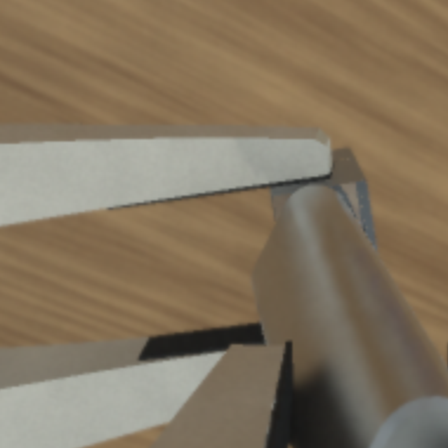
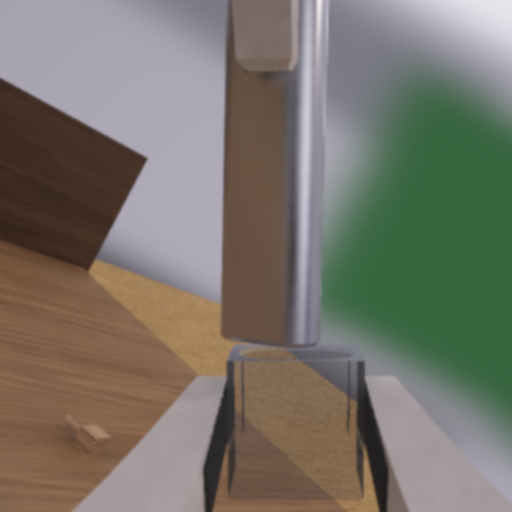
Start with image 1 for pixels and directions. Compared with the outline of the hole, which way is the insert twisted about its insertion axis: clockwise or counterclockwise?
It's twisted clockwise.
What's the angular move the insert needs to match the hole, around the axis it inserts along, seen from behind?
35 degrees counterclockwise
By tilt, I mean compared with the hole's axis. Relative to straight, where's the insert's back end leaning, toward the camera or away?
It's leaning away from the camera.
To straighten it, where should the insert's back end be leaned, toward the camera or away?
It should be leaned toward the camera.
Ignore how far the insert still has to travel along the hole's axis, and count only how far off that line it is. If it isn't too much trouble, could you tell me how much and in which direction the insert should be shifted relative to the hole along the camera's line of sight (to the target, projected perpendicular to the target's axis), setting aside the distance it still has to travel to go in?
5.4 mm away from the camera
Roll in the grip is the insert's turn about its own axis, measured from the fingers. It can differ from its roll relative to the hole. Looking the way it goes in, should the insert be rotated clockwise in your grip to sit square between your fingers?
No
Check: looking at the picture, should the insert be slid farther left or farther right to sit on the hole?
Farther right
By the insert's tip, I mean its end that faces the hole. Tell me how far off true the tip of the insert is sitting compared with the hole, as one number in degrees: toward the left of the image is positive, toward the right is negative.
3°
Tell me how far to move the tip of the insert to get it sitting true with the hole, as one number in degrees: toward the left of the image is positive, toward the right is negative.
-3°
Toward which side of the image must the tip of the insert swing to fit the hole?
Right
